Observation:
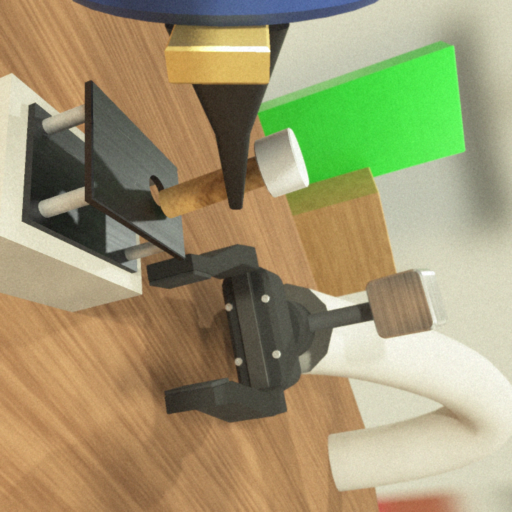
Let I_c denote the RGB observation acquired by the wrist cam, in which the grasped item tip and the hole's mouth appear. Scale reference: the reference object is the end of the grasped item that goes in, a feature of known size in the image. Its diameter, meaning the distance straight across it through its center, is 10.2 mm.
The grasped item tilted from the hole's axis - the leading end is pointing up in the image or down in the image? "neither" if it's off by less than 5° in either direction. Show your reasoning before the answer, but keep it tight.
Leading end at [166, 204]
30 mm back along its center line: [245, 176]
If it were straight, that would be at [246, 179]
The difference has a component of 3.8 px up in the image
At about 3.07 px/mm, that's 3.8 / 3.07 = 1.2 mm
Its back end leans asin(1.2 / 30) = 2° that way, so its leading end points down in the image
Final answer: neither
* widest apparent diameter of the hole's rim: 34 px
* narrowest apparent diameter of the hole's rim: 14 px
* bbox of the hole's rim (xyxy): [149, 175, 166, 207]
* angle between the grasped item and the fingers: 67°
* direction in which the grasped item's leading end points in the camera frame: [-0.92, 0.28, 0.27]
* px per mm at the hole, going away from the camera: 1.2
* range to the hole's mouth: 15.6 cm
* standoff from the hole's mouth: 1.6 mm
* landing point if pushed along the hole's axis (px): [162, 205]
